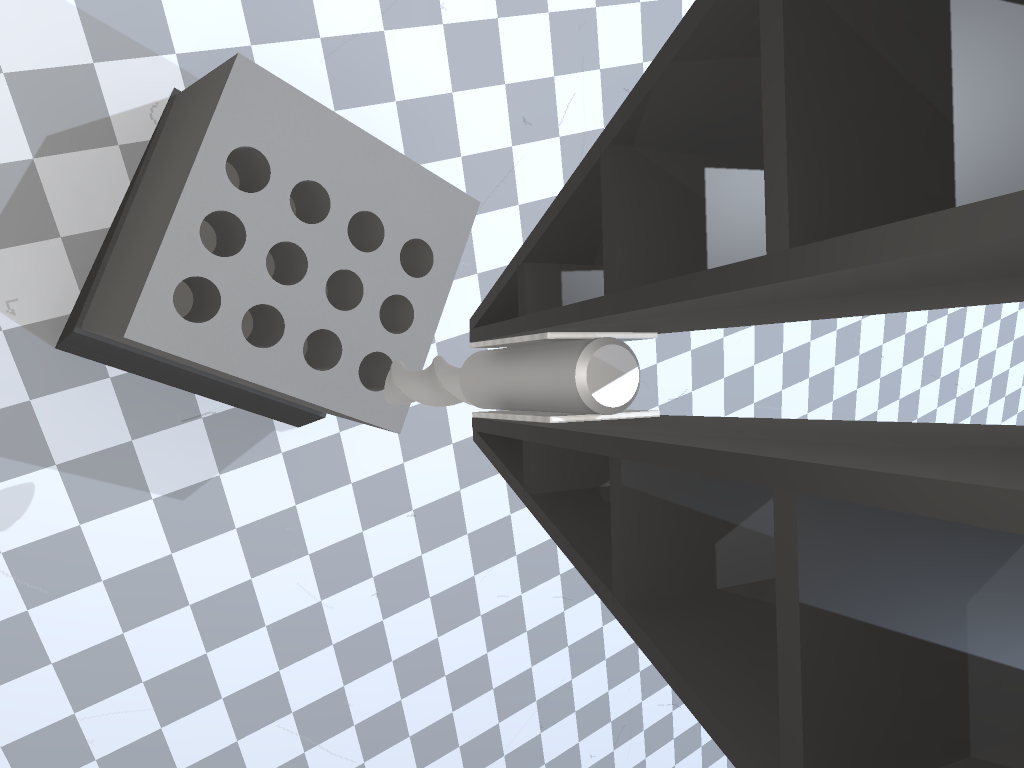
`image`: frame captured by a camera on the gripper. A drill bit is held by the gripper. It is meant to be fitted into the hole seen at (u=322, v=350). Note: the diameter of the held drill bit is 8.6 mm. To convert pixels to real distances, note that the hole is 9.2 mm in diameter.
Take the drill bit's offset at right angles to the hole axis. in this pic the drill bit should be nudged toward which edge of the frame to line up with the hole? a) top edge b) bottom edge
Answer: a
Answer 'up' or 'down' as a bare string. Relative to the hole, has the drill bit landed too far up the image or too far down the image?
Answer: down
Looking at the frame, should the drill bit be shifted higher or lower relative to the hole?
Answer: Higher
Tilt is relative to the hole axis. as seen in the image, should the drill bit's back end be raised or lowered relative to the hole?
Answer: it should be lowered.
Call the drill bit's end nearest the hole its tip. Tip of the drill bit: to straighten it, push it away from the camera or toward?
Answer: Toward
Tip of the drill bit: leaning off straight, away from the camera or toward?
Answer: Away
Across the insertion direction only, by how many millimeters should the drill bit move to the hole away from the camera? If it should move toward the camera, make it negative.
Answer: -3 mm
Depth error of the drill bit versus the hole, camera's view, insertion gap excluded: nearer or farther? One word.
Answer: farther
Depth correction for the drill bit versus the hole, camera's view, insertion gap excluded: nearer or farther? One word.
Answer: nearer
